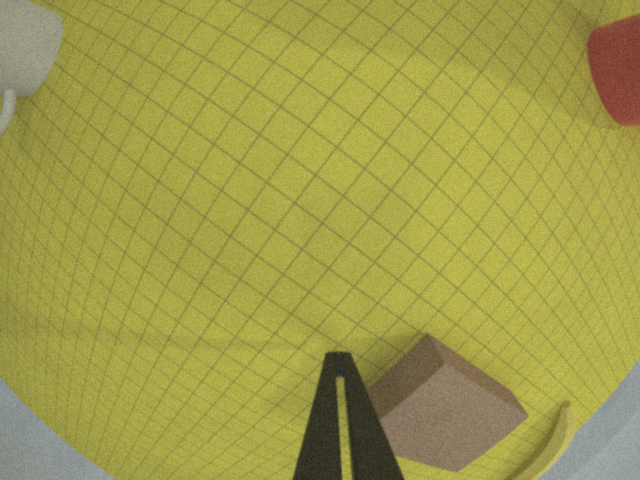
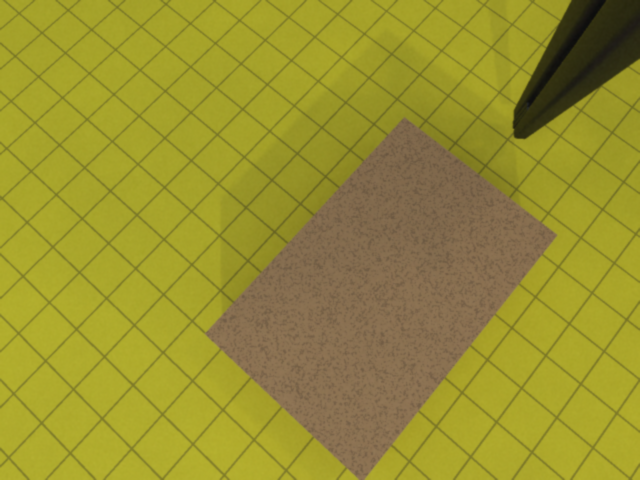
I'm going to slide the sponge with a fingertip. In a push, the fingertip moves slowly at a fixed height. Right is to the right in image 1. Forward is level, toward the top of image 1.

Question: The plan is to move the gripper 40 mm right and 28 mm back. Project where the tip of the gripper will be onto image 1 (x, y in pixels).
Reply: [403, 388]

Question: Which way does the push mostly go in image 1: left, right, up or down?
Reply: right

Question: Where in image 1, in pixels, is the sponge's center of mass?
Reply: [446, 415]

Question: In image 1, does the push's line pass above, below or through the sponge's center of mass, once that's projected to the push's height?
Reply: Through it

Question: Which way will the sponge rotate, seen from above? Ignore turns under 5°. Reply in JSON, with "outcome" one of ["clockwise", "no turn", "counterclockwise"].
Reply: {"outcome": "no turn"}

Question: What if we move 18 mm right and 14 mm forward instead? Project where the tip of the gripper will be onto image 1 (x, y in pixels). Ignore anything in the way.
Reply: [373, 332]
